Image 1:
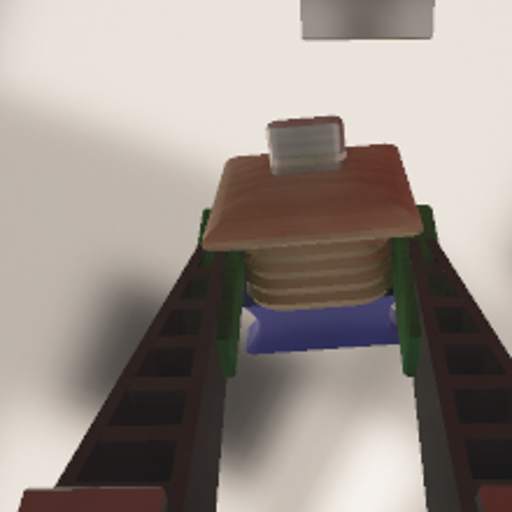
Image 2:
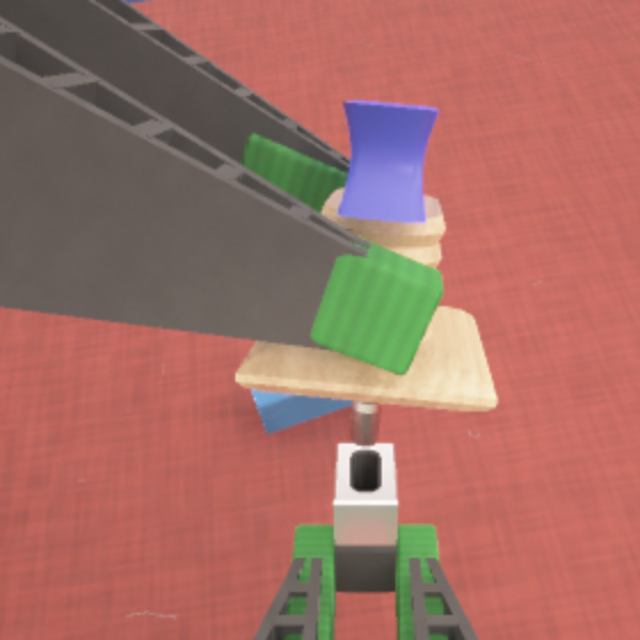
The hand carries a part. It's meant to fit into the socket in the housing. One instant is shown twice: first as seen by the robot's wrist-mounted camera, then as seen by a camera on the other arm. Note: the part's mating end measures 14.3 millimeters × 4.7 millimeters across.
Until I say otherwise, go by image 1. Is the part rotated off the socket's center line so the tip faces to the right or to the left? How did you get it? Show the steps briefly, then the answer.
Tip at (304, 121)
30 mm back along its center line: (318, 263)
If it were straight, that would be at (307, 269)
The difference has a component of 11.1 px to the right
At about 5.04 px/mm, that's 11.1 / 5.04 = 2.2 mm
Its tail end leans asin(2.2 / 30) = 4° that way, so its tip points to the left
So: left
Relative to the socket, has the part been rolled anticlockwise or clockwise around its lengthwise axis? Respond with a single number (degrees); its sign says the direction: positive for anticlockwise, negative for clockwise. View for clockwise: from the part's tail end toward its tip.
-4
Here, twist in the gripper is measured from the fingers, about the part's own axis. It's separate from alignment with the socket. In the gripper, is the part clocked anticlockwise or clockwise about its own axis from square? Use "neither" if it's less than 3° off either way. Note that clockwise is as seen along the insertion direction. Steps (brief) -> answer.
Across its tip, its midline runs from (267, 125) to (341, 118)
Square in the fingers, that would run from (267, 124) to (341, 118)
So it's rolled about 0°
So: neither
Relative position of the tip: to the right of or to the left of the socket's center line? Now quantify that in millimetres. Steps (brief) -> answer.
Tip at (304, 121), socket at (366, 35)
Gap along the axis ≈ 15.4 mm
Pushed straight in, it lands at (302, 35)
Its miss has a component of 63.7 px to the left
Scale that way ≈ 5.79 px/mm
Offset = 63.7 / 5.79 = 11.0 mm
So: 11.0 mm left
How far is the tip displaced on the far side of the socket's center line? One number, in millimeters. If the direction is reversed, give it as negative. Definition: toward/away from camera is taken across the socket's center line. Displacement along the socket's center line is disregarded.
+0.3
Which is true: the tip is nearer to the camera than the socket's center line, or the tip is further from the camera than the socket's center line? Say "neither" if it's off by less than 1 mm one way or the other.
neither
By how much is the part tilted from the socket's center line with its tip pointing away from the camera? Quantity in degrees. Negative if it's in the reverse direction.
-4
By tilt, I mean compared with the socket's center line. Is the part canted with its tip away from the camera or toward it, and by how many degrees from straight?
Tip toward the camera, 4°
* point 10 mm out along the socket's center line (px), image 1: (365, 92)
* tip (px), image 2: (365, 428)
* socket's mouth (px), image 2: (365, 469)
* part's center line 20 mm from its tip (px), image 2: (375, 310)
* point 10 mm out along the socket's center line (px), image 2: (365, 424)
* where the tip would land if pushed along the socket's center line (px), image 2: (365, 502)
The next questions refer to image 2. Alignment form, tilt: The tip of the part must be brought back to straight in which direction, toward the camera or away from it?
The tip must be brought back 4° away from the camera.
